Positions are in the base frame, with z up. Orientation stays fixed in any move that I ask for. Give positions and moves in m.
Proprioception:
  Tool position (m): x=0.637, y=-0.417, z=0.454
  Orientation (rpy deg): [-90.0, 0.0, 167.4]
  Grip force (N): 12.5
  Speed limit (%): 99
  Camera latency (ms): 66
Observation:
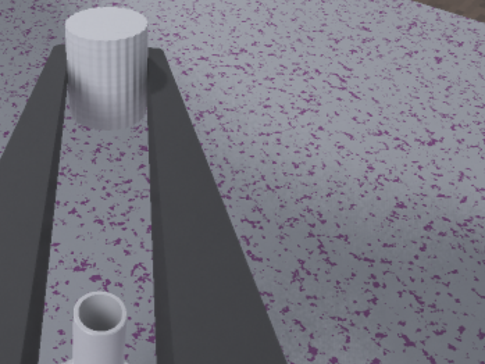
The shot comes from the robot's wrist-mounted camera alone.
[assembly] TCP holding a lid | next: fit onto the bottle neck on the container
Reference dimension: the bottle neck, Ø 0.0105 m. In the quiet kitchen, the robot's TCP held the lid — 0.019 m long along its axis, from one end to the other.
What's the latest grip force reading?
12.5 N
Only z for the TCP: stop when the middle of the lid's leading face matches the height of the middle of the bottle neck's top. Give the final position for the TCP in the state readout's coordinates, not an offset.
x=0.637, y=-0.417, z=0.424
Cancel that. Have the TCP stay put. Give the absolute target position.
x=0.637, y=-0.417, z=0.454
